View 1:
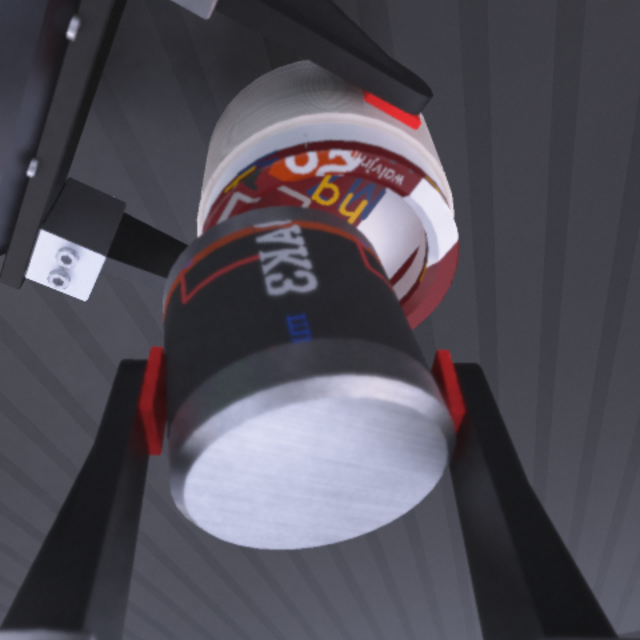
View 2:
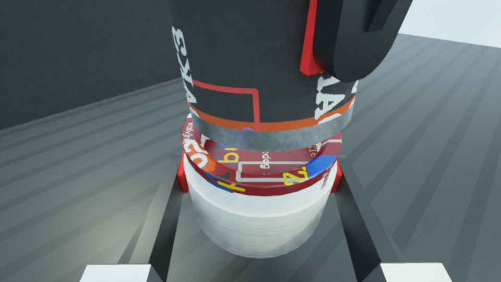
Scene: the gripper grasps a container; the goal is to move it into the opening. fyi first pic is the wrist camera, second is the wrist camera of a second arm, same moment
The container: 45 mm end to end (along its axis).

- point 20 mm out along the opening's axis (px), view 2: (263, 75)
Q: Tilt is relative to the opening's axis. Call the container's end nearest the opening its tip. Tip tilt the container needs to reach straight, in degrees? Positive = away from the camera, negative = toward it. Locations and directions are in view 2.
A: +7°
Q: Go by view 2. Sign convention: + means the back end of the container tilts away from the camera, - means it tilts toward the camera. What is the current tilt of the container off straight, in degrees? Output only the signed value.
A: +7
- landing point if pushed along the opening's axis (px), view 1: (273, 252)
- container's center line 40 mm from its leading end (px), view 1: (311, 456)
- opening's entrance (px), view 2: (261, 124)
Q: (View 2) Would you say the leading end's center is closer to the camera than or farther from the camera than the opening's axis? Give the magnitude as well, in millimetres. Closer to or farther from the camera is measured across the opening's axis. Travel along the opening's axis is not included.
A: closer, 12.9 mm
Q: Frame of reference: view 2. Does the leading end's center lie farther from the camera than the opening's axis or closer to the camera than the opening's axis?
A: closer
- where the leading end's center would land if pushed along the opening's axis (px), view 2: (266, 148)
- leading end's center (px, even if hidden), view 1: (273, 295)
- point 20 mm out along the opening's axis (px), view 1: (333, 331)
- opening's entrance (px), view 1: (327, 270)
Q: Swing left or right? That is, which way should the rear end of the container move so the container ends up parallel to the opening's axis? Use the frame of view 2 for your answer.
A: right
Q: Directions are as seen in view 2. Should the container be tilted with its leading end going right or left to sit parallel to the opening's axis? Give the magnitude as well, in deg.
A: left, 5°
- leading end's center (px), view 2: (269, 111)
